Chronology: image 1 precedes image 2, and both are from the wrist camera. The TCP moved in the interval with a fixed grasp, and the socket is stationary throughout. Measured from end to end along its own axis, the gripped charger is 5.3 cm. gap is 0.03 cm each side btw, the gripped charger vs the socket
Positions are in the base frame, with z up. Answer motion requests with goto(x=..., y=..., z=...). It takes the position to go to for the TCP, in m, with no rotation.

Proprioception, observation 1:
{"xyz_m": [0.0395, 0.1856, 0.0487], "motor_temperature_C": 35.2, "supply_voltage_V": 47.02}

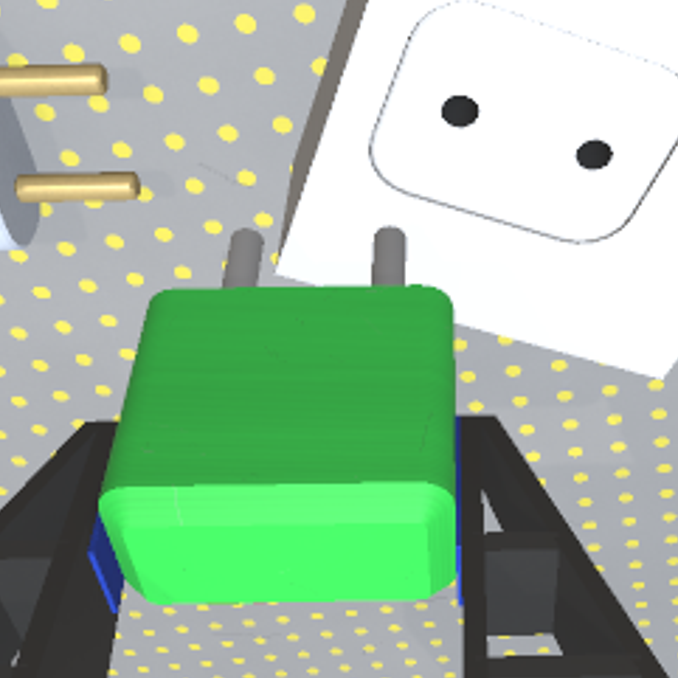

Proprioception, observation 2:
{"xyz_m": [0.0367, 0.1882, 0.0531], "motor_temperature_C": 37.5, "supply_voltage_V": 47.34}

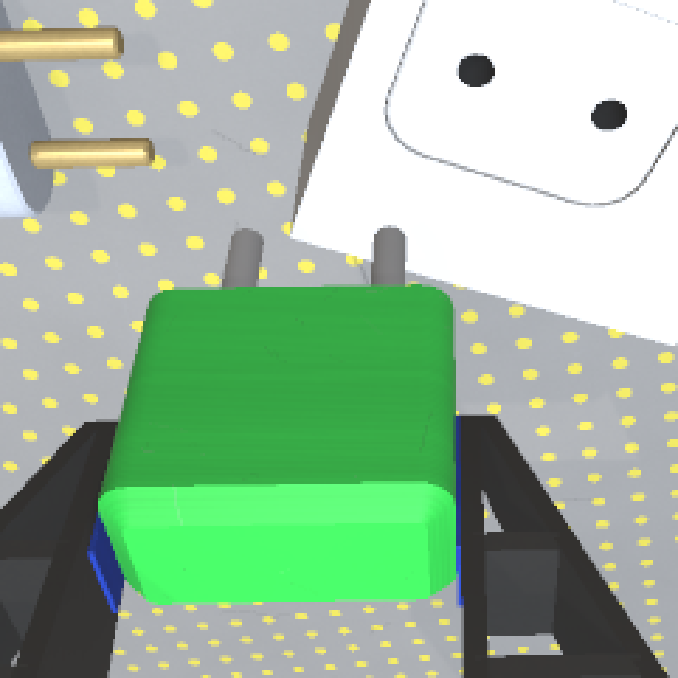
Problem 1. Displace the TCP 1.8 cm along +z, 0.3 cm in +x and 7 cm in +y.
goto(x=0.0397, y=0.2582, z=0.0711)
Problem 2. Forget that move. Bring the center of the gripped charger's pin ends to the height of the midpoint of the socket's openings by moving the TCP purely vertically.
goto(x=0.0367, y=0.1882, z=0.0412)
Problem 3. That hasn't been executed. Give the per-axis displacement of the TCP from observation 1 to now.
[-0.0028, 0.0026, 0.0044]
